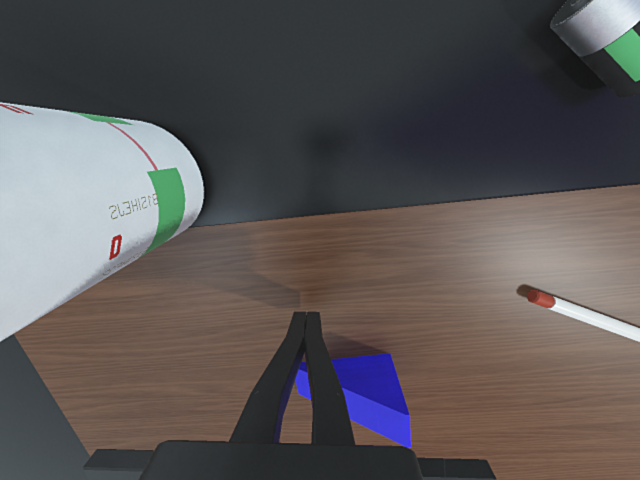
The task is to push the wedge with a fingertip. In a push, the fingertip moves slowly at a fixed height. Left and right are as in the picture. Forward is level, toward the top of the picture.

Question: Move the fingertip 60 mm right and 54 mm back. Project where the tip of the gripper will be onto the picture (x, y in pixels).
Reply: (392, 383)

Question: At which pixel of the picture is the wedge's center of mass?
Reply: (359, 389)

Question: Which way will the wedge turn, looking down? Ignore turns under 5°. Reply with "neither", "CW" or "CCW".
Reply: CW
